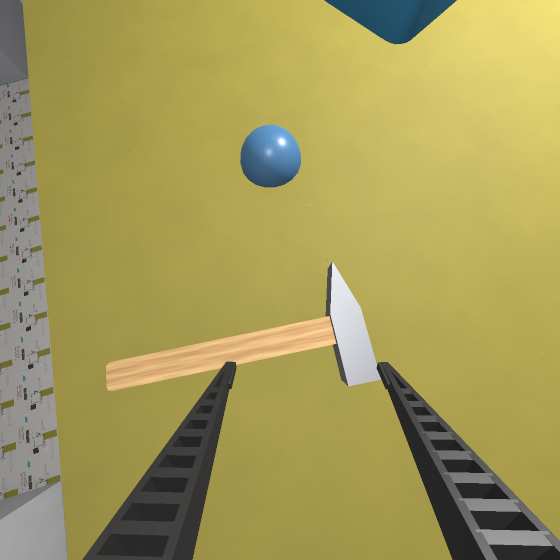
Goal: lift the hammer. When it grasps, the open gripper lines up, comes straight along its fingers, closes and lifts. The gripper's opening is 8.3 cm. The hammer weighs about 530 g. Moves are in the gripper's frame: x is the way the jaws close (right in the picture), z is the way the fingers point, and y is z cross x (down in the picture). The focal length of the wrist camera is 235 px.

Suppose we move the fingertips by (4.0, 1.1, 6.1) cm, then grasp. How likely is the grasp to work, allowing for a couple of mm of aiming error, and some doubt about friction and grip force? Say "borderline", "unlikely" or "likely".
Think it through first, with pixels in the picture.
Open fingertips: (298, 317) and (398, 317)
Their height above the table: 3.3 cm
Way in: clear.
Between the pads: nothing. They close 0.5 cm short of it.
Answer: unlikely
